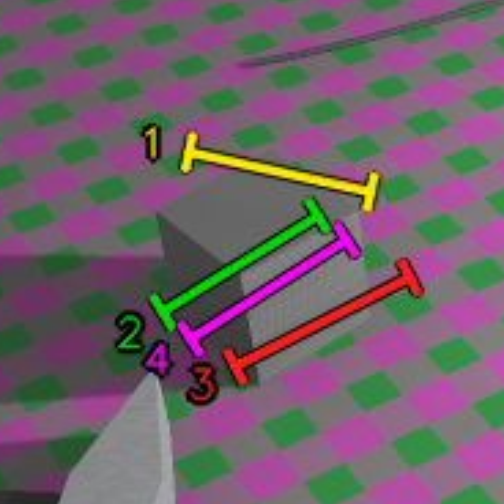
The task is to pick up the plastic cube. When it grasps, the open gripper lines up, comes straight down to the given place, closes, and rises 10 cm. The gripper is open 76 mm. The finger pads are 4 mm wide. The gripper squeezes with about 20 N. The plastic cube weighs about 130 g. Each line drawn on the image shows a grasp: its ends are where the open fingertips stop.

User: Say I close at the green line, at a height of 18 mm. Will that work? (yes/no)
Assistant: yes
